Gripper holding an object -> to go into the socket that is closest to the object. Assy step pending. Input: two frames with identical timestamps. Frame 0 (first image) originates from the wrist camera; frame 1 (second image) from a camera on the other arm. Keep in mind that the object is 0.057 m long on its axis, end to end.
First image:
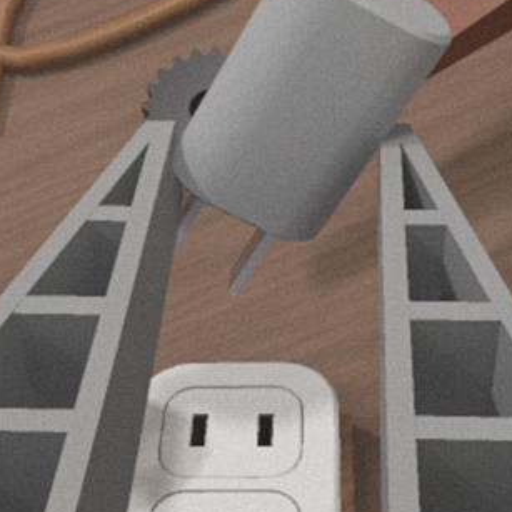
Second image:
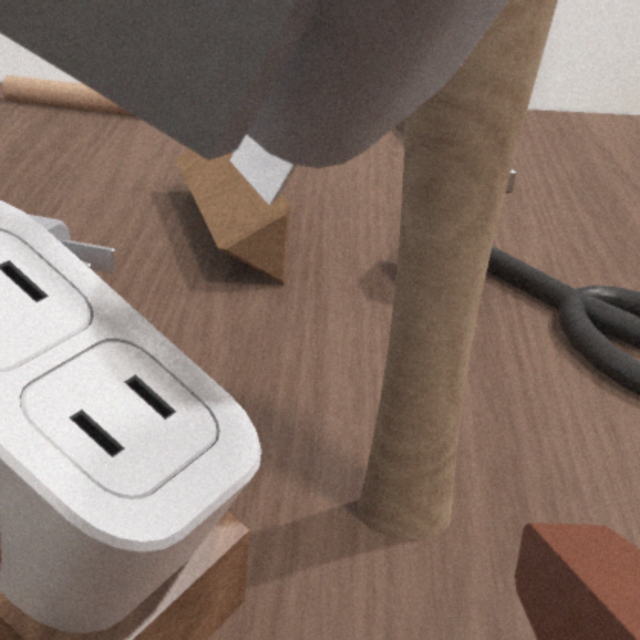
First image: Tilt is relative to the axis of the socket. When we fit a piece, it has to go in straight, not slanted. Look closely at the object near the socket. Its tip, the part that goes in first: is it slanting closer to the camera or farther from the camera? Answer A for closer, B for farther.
A
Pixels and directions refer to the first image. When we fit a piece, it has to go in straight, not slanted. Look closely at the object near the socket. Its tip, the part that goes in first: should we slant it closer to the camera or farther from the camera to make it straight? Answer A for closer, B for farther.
B
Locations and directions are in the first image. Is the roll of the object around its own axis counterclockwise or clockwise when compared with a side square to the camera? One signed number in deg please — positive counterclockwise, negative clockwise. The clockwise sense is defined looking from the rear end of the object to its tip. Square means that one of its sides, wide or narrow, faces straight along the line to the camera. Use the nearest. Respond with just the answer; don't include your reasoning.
13.7
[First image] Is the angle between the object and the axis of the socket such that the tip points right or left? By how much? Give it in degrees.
Left, 31.3°
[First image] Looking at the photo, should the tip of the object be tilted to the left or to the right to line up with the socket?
To the right.
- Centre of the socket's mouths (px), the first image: (232, 430)
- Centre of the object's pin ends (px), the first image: (198, 268)
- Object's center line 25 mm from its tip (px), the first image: (270, 155)
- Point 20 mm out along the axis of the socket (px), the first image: (225, 359)
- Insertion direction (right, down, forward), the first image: [0.01, 0.79, 0.62]
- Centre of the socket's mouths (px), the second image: (124, 414)
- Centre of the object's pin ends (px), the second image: (294, 147)
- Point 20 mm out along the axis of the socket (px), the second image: (189, 305)
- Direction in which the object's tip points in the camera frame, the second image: [-0.21, 0.14, 0.97]
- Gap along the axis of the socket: 42.3 mm
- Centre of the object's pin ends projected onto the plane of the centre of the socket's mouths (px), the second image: (137, 406)
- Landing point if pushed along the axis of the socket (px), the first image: (215, 429)
